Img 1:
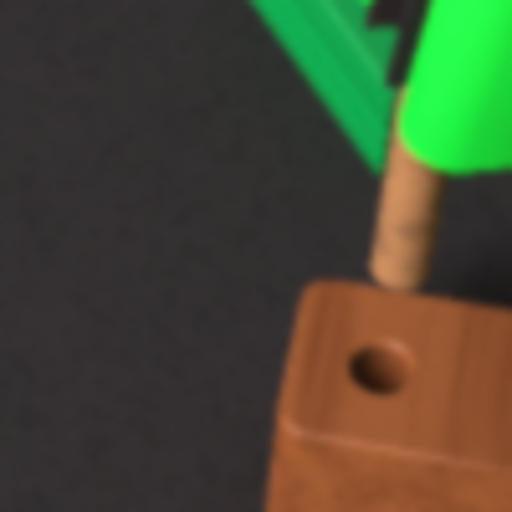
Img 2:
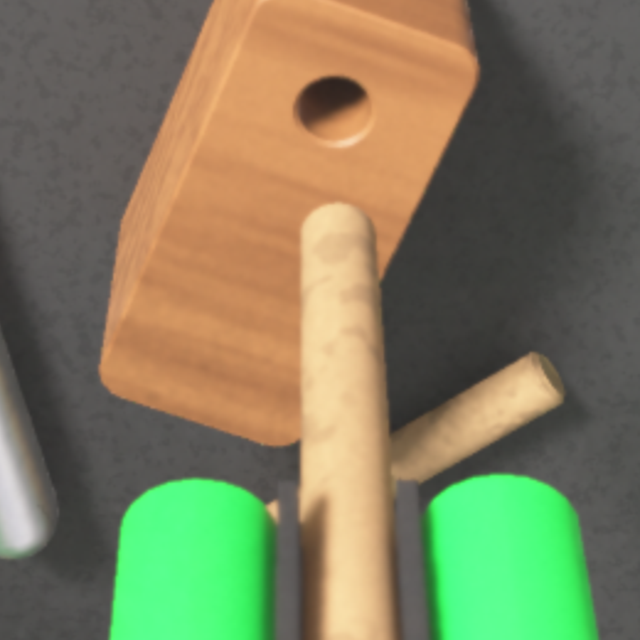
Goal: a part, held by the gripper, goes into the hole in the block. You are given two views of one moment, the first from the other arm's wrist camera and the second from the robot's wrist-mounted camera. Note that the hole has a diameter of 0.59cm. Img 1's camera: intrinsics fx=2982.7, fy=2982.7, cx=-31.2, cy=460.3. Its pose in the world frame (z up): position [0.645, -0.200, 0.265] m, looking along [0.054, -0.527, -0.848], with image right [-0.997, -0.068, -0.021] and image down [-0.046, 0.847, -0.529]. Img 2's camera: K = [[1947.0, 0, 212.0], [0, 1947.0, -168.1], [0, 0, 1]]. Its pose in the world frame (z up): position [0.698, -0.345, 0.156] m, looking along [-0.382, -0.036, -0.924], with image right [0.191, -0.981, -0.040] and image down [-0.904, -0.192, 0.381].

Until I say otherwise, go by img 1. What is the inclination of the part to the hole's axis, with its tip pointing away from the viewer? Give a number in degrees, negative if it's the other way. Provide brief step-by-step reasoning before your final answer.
If it were straight, the part would be seen about 36° from end-on
It's seen about 36° from end-on
Its back end leans 36 - 36 = 0°
Answer: 0
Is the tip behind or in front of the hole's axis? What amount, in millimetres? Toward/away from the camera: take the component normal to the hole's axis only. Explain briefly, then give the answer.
Img 1: tip at [400, 269], hole at [381, 367]
Img 2: tip at [338, 231], hole at [334, 111]
Let g be the gap along the axis, d the offset away from img 1's camera, and s the offset to the right in img 1
s ≈ 0.2 mm
In img 1 it looks 9.2 mm out along the axis: 0.56 g + 0.83 d = 9.2
In img 2 it looks 0.0 mm across the axis (right is positive): 0.92 d - 0.38 s = 0.0
Solving: g = 16.3 mm, d = 0.1 mm
Answer: Behind, 0.1 mm
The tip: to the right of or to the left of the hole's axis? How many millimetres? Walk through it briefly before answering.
Tip at [400, 269], hole at [381, 367]
Gap along the axis ≈ 16.3 mm
Pushed straight in, it lands at [383, 367]
Its miss has a component of 2.1 px to the right
Scale that way ≈ 10.32 px/mm
Offset = 2.1 / 10.32 = 0.2 mm
Answer: Right, 0.2 mm
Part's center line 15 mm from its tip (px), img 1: [417, 171]
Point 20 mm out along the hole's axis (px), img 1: [402, 246]
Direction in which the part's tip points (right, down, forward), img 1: [0.02, 0.53, 0.85]
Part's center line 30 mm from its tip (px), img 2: [348, 528]
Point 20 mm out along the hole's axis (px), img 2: [339, 258]
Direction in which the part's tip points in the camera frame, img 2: [0.04, -0.38, 0.92]
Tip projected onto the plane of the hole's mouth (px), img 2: [334, 113]
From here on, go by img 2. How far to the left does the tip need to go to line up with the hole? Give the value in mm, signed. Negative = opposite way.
0.0
